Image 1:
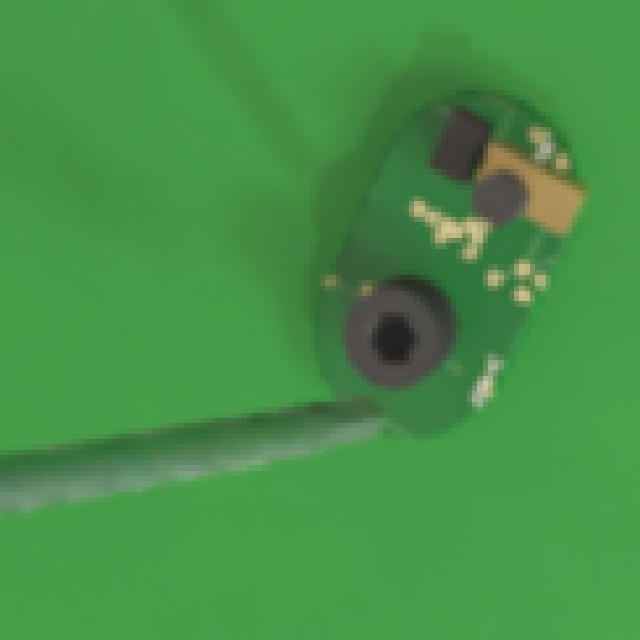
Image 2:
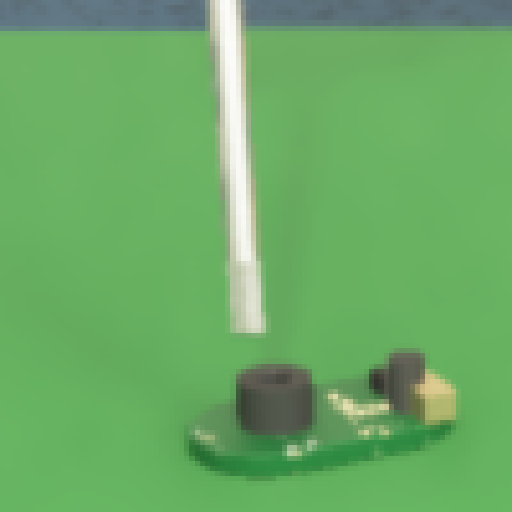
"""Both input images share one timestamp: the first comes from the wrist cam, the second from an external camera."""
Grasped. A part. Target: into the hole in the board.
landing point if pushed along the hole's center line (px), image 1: (394, 396)
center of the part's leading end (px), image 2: (248, 333)
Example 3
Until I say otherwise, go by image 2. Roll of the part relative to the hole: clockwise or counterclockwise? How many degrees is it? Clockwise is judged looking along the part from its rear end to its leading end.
Hard to tell from this view: somewhere between 7° clockwise and 23° counterclockwise. I'd look again from closer, or from another side.
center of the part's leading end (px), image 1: (367, 416)
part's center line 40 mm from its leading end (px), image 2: (226, 35)
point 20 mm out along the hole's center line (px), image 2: (271, 238)
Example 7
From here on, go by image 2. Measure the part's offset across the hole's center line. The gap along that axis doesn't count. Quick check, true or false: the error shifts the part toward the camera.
True
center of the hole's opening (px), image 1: (391, 339)
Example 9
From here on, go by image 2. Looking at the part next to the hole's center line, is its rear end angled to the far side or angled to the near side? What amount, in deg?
far side, 13°
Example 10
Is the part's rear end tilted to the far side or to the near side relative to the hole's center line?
far side
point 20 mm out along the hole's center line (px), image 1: (322, 386)
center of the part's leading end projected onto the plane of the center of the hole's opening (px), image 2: (250, 390)
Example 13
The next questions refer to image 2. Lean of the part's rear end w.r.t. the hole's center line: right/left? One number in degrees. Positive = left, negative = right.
+3
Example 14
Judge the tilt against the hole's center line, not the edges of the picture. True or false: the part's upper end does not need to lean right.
false
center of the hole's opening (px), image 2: (274, 377)
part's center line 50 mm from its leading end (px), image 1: (56, 474)
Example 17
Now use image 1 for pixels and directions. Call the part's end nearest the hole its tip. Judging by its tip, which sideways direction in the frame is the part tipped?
Right
